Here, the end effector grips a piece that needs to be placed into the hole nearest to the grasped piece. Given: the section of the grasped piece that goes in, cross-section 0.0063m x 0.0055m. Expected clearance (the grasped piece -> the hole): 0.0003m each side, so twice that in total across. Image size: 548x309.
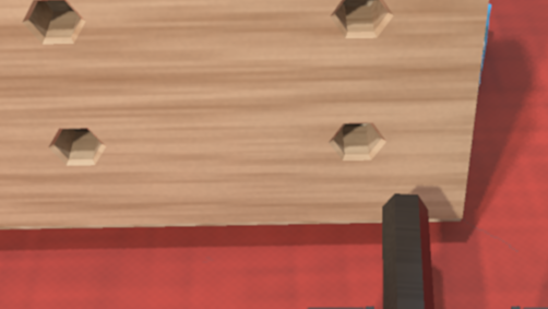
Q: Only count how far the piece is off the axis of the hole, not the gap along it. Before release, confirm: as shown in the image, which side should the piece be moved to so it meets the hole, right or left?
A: Left
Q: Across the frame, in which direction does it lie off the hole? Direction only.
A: right
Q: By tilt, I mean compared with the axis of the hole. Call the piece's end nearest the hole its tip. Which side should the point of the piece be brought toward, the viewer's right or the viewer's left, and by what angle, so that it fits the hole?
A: The viewer's left, 5°
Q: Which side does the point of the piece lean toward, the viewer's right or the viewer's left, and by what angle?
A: The viewer's right, 5°
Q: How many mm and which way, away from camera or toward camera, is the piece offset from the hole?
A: 4.4 mm away from the camera.
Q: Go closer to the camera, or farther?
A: Closer.
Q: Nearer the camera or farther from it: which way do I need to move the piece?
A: Nearer the camera.
